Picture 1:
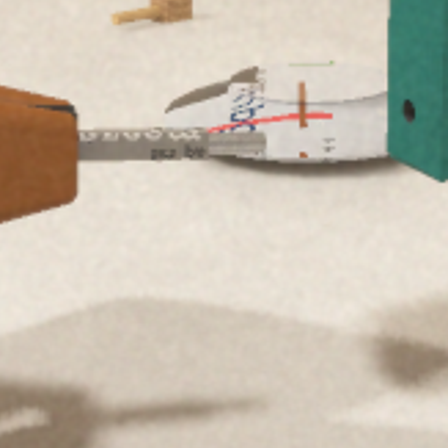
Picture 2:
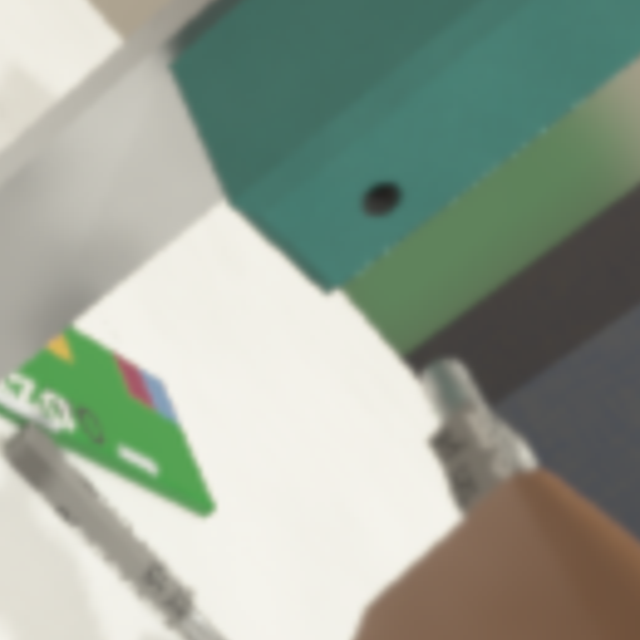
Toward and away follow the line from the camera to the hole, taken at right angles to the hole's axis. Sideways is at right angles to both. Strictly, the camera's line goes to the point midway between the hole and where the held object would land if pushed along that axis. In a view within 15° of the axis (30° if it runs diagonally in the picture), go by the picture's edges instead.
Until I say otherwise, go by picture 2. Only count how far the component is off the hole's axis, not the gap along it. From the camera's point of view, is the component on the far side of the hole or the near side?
The near side

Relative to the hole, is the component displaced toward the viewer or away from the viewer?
Toward the viewer

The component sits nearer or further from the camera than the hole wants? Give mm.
Nearer, 2 mm.

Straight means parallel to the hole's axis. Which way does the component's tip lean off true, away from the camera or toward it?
Away

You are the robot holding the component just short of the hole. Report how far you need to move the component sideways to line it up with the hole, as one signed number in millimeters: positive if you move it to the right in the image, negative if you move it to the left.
+3 mm

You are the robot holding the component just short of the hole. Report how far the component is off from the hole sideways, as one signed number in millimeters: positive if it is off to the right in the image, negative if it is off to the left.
-3 mm
